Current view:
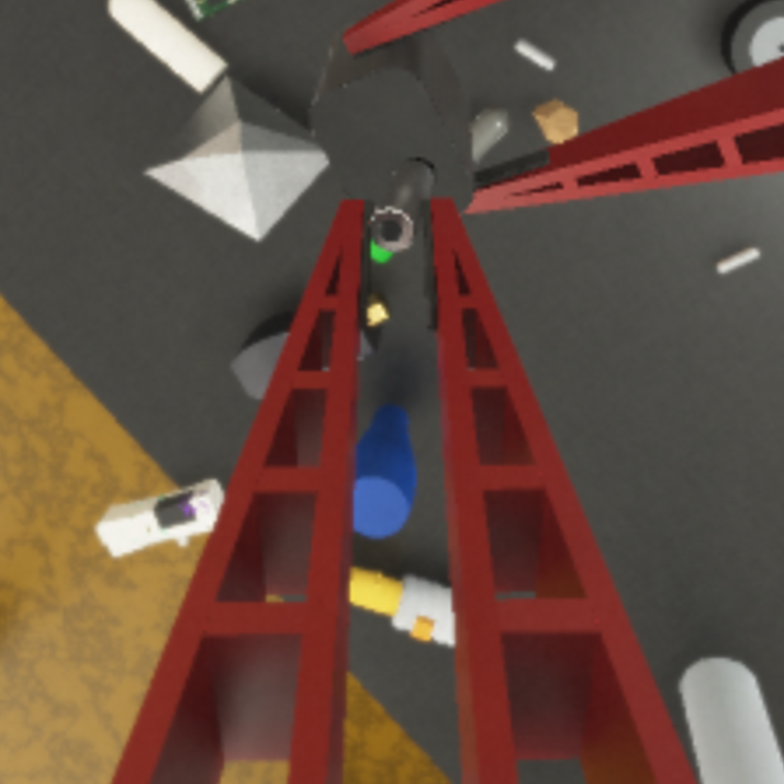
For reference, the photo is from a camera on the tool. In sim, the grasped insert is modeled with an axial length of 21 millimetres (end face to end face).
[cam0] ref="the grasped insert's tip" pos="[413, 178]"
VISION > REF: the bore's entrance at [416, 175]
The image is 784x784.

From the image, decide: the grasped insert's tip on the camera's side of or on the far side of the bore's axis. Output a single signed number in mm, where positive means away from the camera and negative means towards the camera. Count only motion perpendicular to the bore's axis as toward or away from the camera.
-4.0
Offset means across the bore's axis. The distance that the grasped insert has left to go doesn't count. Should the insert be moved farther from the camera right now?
Yes
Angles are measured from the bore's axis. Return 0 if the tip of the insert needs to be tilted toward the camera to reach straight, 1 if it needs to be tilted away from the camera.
0
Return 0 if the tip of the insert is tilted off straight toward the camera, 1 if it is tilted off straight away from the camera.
1
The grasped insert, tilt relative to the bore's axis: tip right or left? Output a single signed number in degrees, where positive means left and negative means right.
-8
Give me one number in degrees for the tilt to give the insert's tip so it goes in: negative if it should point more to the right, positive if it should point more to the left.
+8°
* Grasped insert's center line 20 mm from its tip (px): [391, 229]
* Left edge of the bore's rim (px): [395, 174]
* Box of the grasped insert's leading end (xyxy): [394, 159, 433, 197]
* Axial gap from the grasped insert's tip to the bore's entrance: 8.1 mm
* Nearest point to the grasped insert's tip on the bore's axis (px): [414, 199]
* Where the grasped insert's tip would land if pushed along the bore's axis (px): [415, 156]
